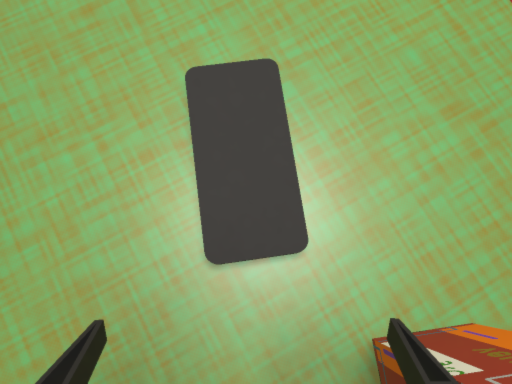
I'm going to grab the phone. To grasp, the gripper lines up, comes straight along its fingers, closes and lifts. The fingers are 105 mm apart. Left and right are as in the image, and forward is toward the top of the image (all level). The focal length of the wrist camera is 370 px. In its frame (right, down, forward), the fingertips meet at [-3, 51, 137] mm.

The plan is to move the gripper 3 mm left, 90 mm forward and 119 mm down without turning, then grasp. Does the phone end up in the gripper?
No.

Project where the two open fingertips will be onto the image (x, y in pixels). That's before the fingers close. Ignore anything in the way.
[173, 178] and [315, 179]

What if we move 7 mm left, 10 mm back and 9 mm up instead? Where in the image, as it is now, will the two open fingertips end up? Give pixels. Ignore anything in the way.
[73, 364] and [381, 362]

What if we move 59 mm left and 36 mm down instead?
[5, 319] and [233, 318]
